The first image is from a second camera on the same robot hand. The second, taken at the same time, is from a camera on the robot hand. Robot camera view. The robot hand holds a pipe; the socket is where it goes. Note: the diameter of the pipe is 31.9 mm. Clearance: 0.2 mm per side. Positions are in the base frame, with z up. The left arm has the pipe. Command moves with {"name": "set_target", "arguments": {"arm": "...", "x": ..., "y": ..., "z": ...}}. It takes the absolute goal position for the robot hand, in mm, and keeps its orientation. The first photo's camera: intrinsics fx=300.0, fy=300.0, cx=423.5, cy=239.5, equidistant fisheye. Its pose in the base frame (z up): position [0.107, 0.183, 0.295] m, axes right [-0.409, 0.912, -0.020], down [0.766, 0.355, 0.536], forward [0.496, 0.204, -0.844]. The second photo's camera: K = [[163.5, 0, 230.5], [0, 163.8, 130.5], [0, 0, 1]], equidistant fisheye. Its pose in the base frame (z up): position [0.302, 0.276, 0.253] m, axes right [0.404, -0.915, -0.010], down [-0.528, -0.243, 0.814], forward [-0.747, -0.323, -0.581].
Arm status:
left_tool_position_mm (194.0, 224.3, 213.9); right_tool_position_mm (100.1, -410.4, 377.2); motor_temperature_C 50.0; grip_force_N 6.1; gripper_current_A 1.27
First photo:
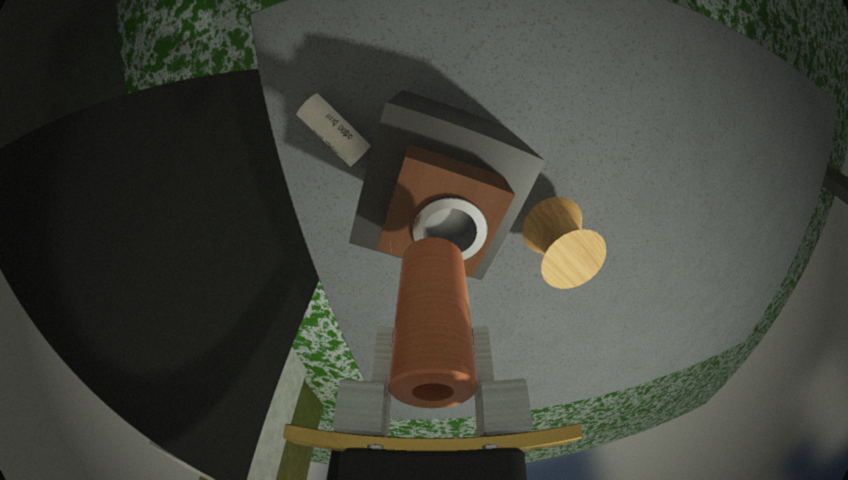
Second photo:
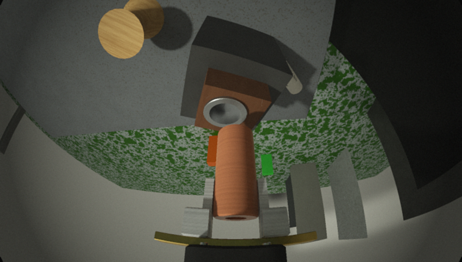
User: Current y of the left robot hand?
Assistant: 224.3 mm
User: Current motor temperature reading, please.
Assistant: 50.0 C
